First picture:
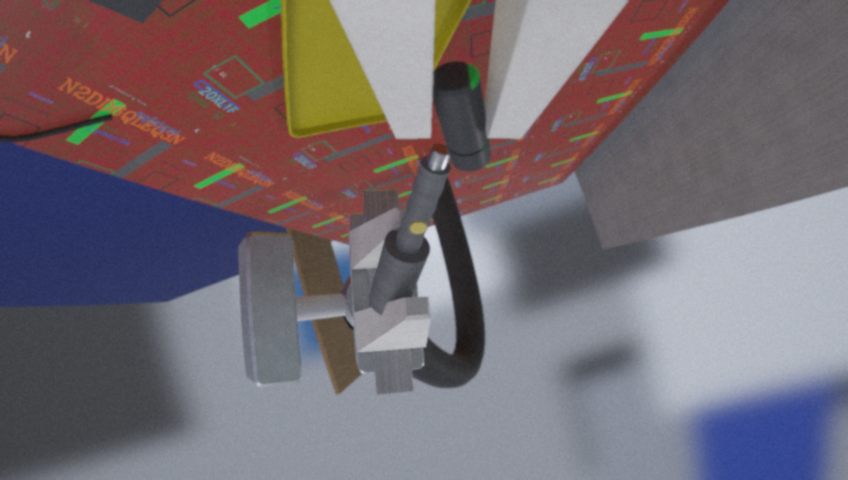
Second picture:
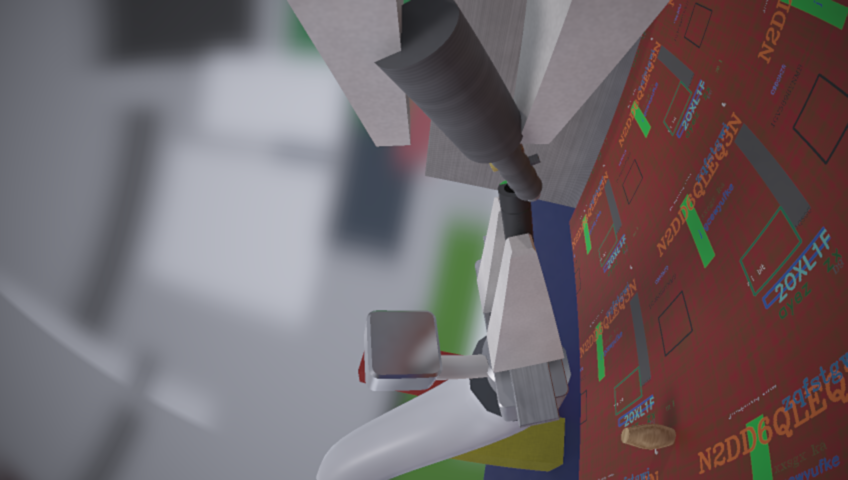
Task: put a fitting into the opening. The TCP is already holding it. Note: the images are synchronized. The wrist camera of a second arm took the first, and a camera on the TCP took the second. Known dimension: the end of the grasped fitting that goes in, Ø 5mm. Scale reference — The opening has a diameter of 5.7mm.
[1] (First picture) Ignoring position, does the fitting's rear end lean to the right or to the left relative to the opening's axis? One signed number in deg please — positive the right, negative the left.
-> -30

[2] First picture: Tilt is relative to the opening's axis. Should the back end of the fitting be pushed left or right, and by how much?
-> Right, 30°

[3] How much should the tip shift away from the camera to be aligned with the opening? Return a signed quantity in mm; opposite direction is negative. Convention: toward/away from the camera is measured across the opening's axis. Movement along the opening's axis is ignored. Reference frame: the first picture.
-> -4.9

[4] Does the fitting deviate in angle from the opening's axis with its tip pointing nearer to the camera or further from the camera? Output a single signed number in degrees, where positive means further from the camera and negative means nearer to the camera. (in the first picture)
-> 16
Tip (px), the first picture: (441, 149)
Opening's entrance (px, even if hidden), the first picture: (470, 154)
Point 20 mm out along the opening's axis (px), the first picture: (479, 198)
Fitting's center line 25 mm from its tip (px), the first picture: (415, 222)
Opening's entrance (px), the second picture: (513, 187)
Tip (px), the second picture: (532, 193)
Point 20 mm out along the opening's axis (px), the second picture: (505, 125)
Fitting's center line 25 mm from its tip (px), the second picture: (505, 152)
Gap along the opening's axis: 1.6 mm
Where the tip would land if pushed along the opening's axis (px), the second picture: (532, 197)
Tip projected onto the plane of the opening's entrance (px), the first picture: (439, 144)

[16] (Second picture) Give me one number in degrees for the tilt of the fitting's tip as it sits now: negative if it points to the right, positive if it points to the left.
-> -13°

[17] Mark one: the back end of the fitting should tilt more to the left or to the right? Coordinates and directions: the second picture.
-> right
